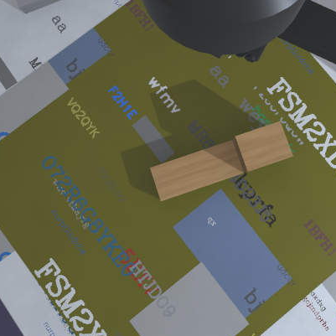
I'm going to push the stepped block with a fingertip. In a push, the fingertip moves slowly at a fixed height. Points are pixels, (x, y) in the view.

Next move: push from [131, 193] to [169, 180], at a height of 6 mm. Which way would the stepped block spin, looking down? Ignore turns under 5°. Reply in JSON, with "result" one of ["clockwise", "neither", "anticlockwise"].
{"result": "neither"}
